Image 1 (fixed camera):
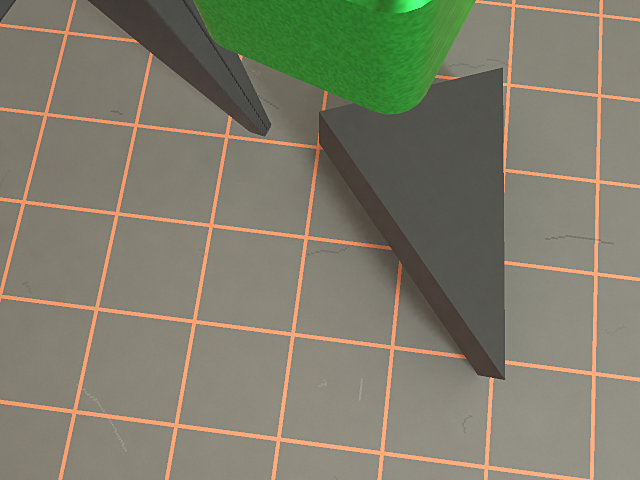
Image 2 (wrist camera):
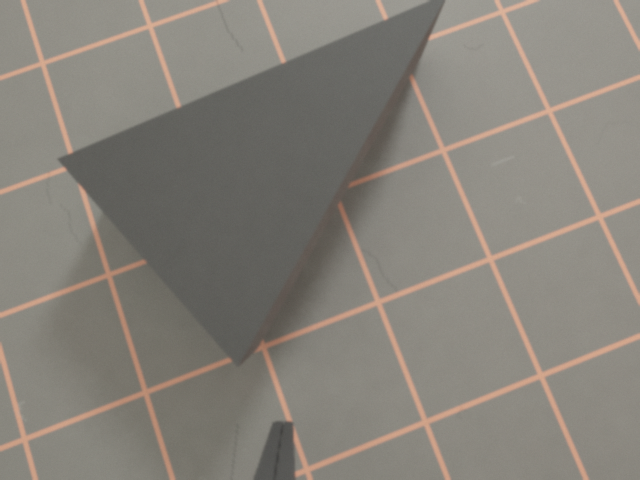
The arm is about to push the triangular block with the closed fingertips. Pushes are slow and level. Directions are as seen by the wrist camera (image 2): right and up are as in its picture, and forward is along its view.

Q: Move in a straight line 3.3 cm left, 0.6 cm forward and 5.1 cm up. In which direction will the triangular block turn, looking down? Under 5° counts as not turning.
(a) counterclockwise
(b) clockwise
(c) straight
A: b

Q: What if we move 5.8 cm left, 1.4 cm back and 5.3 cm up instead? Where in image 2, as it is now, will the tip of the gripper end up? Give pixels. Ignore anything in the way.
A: [22, 227]
